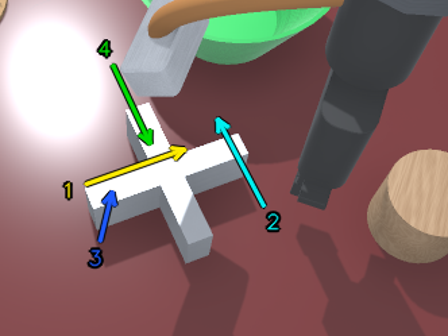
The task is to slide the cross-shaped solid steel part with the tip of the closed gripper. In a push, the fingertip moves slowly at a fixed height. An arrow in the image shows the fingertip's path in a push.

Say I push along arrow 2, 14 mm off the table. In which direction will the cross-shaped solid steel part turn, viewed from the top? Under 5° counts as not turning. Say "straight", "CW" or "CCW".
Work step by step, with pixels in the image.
The push goes from [263, 205] to [218, 119].
In the image, it goes mostly up.
The center of mass is at [166, 182].
The push's line passes right of the center of mass.
Pushing up, right of the center of mass, turns it counterclockwise.
Answer: CCW
